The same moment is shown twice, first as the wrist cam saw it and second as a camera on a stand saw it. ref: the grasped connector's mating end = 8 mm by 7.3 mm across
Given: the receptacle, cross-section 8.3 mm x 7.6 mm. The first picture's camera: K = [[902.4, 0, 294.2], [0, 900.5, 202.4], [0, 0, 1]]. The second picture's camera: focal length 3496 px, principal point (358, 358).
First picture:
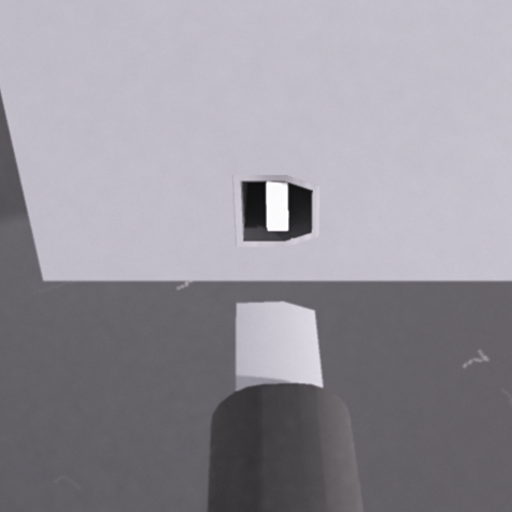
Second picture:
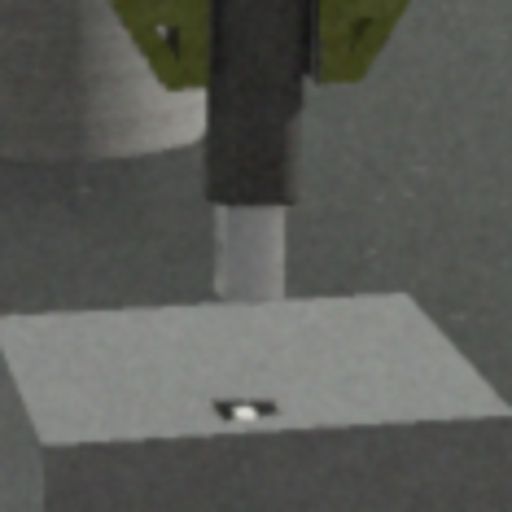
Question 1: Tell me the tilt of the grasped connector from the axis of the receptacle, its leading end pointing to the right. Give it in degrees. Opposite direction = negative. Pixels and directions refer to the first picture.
-2.7

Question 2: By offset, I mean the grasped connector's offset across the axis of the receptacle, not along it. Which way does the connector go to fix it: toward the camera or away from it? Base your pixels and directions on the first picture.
Toward the camera, 3.2 mm.

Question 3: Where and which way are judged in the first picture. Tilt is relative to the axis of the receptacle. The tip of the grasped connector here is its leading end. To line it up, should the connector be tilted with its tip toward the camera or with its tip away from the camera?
Tilt it 5.1° with its tip toward the camera.

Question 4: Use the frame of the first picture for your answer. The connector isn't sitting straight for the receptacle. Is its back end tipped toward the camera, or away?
Toward
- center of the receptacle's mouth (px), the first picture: (277, 211)
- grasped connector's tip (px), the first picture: (276, 333)
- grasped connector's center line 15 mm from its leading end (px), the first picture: (282, 452)
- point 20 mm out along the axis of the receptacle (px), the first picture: (273, 347)
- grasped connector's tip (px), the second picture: (249, 298)
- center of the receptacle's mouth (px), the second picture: (246, 408)
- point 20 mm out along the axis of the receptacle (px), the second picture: (244, 252)
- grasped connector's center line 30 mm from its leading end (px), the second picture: (255, 53)
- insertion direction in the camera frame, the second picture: [0.01, 0.96, 0.27]
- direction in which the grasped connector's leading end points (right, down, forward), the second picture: [-0.03, 0.98, 0.17]
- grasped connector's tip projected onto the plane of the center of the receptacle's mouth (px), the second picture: (251, 415)
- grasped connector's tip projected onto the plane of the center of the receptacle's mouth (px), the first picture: (278, 234)

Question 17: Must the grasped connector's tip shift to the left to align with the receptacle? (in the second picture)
yes

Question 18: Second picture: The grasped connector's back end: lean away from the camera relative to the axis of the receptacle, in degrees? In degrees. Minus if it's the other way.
5.5

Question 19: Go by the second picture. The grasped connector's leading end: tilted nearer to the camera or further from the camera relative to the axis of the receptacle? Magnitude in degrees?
nearer, 5.5°
